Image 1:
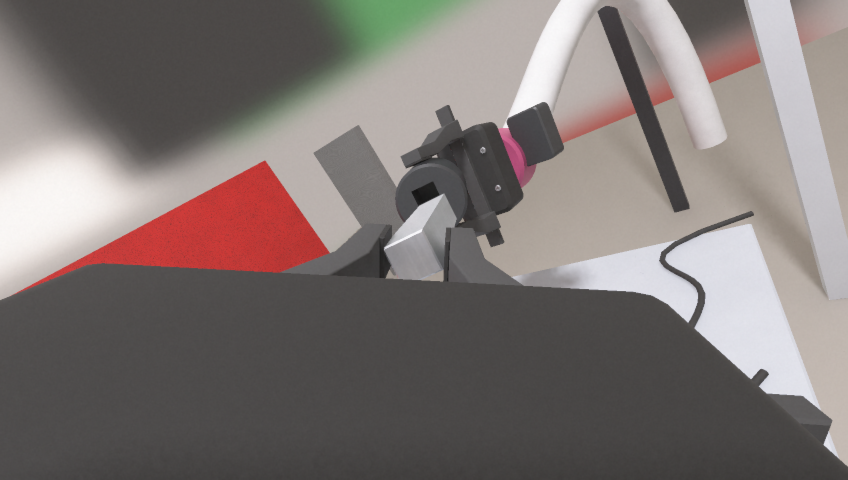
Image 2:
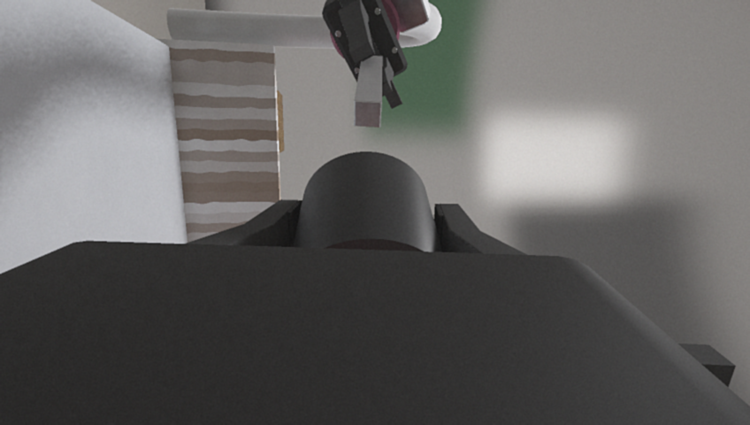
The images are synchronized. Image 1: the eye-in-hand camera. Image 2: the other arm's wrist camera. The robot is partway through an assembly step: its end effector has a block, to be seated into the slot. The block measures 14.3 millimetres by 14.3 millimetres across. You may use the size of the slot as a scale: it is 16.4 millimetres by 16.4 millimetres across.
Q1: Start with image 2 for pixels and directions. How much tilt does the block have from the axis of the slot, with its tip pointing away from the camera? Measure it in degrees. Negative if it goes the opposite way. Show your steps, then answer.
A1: Tip at (367, 114)
50 mm back along its center line: (370, 83)
If it were straight, that would be at (365, 82)
The difference has a component of 1.2 px away from the camera
At about 1.59 px/mm, that's 1.2 / 1.59 = 0.8 mm
Its rear end leans asin(0.8 / 50) = 1° that way, so its tip points toward the camera
So: -1
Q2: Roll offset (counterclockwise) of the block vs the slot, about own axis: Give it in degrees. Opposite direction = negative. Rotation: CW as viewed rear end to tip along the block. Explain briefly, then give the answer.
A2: Across its tip, its midline runs from (355, 113) to (380, 115)
Matched to the slot, that would run from (355, 114) to (380, 114)
So it's rolled about 1° counterclockwise
So: +1
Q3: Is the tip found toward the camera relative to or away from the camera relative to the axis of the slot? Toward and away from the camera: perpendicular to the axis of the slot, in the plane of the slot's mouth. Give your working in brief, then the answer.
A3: Tip at (367, 114), slot at (373, 206)
Gap along the axis ≈ 64.5 mm
Pushed straight in, it lands at (371, 182)
Its miss has a component of 24.0 px toward the camera
Scale that way ≈ 2.08 px/mm
Offset = 24.0 / 2.08 = 11.5 mm
So: Toward
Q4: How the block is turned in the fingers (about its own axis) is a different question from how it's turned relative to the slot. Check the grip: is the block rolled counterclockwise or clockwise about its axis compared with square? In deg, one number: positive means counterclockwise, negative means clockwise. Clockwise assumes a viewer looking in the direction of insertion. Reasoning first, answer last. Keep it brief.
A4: Across its tip, its midline runs from (355, 113) to (380, 115)
Square in the fingers, that would run from (356, 119) to (378, 109)
So it's rolled about 29° counterclockwise
So: +29
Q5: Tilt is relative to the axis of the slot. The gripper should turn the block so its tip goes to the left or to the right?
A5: So the tip goes to the right.
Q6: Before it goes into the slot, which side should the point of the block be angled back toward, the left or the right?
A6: It should be angled back toward the right.
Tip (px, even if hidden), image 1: (438, 211)
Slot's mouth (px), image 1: (427, 197)
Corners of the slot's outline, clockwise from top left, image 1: (411, 191), (433, 181), (443, 203), (421, 213)
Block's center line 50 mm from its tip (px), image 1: (427, 232)
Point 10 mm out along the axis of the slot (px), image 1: (426, 200)
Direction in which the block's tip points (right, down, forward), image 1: [0.12, -0.23, 0.97]
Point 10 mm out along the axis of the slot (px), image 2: (372, 192)
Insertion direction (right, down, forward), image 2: [0.04, 0.61, -0.79]
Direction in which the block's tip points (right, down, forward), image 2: [-0.02, 0.60, -0.80]
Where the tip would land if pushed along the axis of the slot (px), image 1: (443, 191)
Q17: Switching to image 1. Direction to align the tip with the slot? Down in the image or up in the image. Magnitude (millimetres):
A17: Down, 4.4 mm
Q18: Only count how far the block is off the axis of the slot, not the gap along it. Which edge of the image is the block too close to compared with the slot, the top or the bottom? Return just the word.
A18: top
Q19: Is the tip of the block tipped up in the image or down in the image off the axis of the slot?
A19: Down
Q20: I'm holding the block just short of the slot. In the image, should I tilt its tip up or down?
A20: Up
